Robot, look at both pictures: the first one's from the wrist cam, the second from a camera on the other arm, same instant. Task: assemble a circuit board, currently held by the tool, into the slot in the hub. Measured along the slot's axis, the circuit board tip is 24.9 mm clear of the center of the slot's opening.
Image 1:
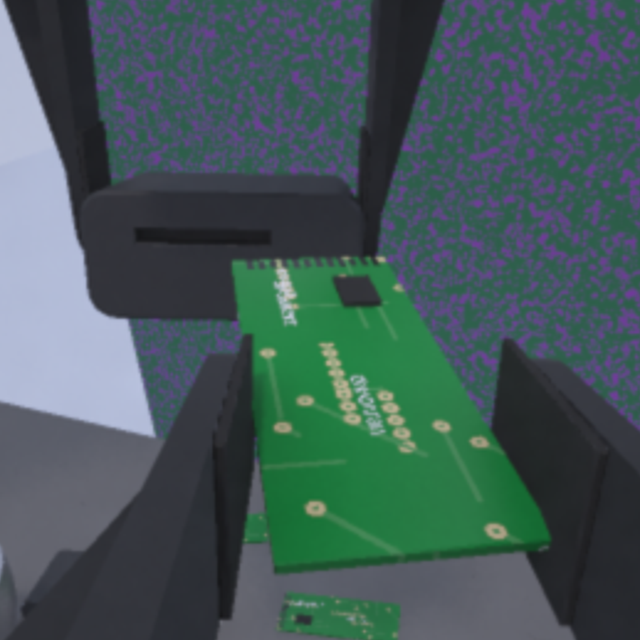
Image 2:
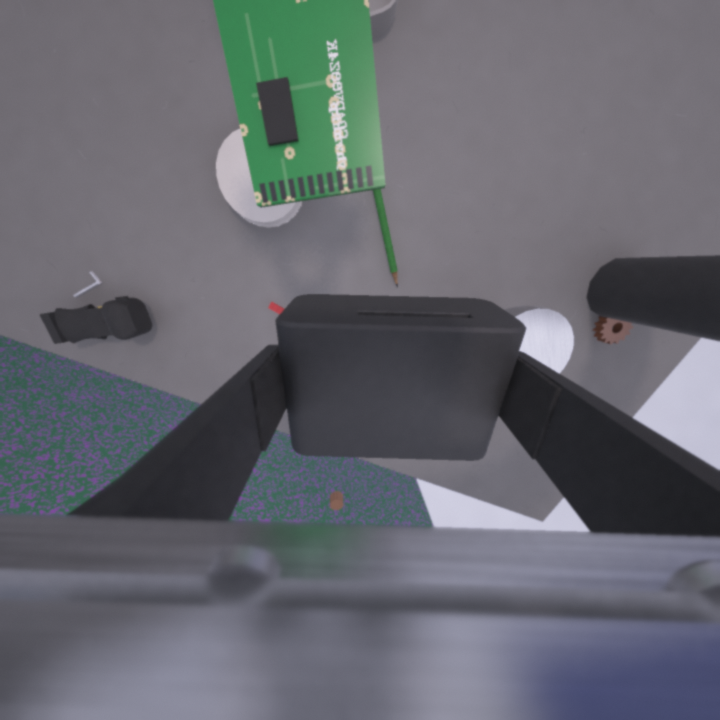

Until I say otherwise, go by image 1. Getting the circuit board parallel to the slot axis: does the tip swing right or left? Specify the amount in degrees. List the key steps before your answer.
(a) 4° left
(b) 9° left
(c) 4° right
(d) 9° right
Tip at (308, 262)
50 mm back along its center line: (372, 434)
If it were straight, that would be at (308, 363)
The difference has a component of 67.2 px right
At about 8.91 px/mm, that's 67.2 / 8.91 = 7.5 mm
Its rear end leans asin(7.5 / 50) = 9° that way, so its tip points left
=> d

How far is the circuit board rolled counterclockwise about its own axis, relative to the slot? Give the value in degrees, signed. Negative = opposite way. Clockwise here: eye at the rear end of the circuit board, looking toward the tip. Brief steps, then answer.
Across its tip, its midline runs from (231, 264) to (382, 260)
Matched to the slot, that would run from (231, 264) to (382, 260)
So it's rolled about 0°
=> 0

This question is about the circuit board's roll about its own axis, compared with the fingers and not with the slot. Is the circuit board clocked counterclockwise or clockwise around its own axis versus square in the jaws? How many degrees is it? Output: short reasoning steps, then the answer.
Across its tip, its midline runs from (231, 264) to (382, 260)
Square in the fingers, that would run from (232, 265) to (382, 259)
So it's rolled about 1° clockwise
=> clockwise, 1°

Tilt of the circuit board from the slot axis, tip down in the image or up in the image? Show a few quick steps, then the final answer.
Tip at (308, 262)
50 mm back along its center line: (372, 434)
If it were straight, that would be at (308, 363)
The difference has a component of 76.9 px down in the image
At about 8.14 px/mm, that's 76.9 / 8.14 = 9.4 mm
Its rear end leans asin(9.4 / 50) = 11° that way, so its tip points up in the image
=> up

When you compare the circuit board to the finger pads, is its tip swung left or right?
left
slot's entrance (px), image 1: (202, 237)
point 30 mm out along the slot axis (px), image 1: (177, 269)
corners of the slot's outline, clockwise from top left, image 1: (134, 228), (270, 231), (270, 246), (136, 243)
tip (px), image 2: (320, 197)
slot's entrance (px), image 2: (414, 314)
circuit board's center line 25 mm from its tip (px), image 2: (297, 44)
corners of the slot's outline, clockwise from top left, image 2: (357, 310), (468, 313), (473, 317), (357, 314)
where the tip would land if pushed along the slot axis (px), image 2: (325, 312)
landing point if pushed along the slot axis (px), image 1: (308, 236)

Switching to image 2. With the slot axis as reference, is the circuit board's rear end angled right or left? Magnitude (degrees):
left, 9°

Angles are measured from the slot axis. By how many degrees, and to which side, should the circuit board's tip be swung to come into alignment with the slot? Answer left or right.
9 degrees, left
